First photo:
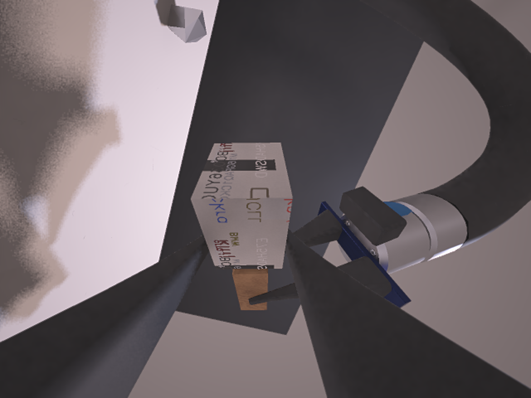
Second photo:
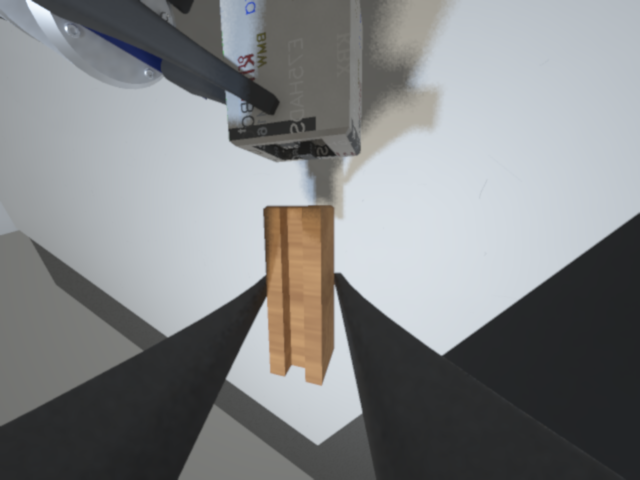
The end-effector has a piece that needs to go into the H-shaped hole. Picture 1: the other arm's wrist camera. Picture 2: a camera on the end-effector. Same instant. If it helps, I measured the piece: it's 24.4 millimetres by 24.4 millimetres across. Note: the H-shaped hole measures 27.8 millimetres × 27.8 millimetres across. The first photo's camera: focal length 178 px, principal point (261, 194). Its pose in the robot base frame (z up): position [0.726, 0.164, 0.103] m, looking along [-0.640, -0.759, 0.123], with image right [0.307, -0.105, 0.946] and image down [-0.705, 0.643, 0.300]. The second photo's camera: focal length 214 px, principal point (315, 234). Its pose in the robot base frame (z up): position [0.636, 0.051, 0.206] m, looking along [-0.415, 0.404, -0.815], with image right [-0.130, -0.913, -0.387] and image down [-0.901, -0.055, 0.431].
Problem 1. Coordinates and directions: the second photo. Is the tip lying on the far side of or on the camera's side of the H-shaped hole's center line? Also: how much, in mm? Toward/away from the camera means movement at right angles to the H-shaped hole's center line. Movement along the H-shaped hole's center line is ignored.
far side, 1 mm
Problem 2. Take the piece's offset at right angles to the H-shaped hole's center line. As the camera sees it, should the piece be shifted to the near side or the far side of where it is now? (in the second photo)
the near side
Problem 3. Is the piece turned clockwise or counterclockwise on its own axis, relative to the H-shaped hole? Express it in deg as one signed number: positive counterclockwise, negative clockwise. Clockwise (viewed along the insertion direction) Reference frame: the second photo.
0
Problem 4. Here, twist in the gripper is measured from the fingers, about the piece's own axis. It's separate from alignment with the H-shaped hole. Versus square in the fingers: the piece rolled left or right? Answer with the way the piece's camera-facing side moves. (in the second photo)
left
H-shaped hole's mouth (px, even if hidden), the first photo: (251, 238)
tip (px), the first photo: (250, 256)
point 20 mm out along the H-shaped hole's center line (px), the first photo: (252, 254)
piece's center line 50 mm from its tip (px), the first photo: (253, 285)
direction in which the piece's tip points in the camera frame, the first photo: [-0.01, -0.76, -0.65]
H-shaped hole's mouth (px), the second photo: (298, 151)
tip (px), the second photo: (301, 205)
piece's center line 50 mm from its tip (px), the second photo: (303, 311)
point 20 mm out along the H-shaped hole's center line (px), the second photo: (299, 199)
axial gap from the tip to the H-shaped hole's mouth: 23 mm
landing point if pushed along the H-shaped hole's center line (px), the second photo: (300, 152)
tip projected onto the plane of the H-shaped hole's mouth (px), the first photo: (249, 238)
